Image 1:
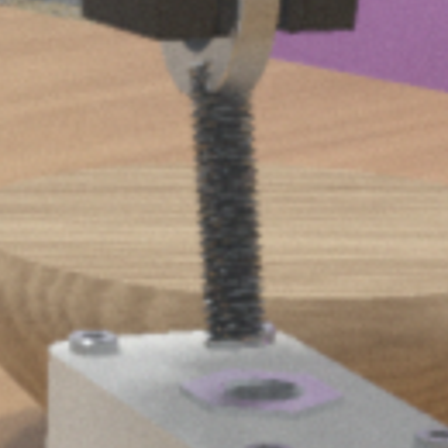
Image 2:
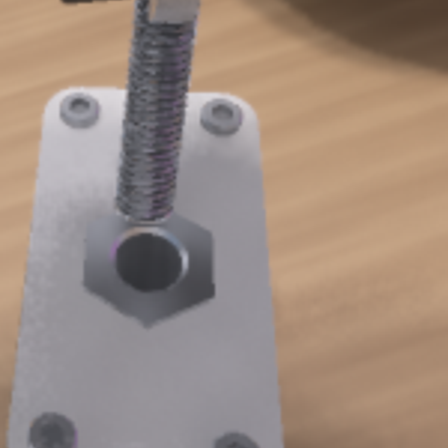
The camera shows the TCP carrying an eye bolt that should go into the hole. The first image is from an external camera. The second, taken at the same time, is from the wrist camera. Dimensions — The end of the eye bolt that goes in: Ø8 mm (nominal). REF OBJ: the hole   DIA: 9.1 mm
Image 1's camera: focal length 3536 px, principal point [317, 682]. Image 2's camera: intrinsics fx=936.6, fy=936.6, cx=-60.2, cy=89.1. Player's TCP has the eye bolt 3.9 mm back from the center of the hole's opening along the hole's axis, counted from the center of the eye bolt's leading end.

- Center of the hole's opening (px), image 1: [261, 389]
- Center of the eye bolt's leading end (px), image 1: [236, 346]
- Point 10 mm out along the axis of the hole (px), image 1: [265, 307]
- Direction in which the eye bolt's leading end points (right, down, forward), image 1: [0.06, 1.00, 0.02]
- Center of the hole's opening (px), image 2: [148, 258]
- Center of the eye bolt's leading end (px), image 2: [143, 208]
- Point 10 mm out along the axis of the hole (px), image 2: [152, 218]
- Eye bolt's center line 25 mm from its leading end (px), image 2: [162, 45]
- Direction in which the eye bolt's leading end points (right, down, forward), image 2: [0.01, 0.87, 0.49]
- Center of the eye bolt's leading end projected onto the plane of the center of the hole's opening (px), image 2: [142, 223]
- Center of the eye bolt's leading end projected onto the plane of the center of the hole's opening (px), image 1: [235, 378]
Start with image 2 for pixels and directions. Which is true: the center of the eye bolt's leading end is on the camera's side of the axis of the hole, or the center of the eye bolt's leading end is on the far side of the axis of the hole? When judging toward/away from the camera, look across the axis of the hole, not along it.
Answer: Far side
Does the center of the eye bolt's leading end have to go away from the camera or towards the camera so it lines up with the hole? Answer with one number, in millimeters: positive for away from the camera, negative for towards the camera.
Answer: -5.5
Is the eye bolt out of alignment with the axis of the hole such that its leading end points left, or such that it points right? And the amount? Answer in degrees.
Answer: Left, 1 deg
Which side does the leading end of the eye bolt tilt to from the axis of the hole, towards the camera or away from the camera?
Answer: Towards
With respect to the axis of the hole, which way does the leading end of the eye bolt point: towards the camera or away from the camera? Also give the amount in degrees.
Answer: Towards, 20 deg
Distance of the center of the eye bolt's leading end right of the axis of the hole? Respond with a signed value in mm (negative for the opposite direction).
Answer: -1.3
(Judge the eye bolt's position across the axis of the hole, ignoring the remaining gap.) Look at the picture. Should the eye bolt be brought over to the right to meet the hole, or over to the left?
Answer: right
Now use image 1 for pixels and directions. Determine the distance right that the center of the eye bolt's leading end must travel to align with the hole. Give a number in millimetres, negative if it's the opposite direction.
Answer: +3.2
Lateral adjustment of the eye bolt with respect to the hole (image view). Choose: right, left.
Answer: Right
